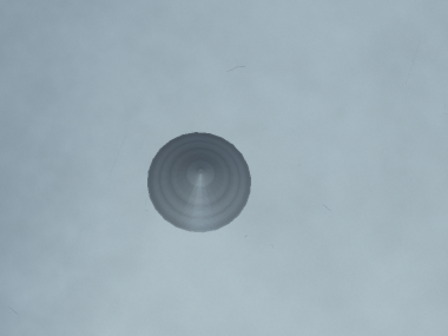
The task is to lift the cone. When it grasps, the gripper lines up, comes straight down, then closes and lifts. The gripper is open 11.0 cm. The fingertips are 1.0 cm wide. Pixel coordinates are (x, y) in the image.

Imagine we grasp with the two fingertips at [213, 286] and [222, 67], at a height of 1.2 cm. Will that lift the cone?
No
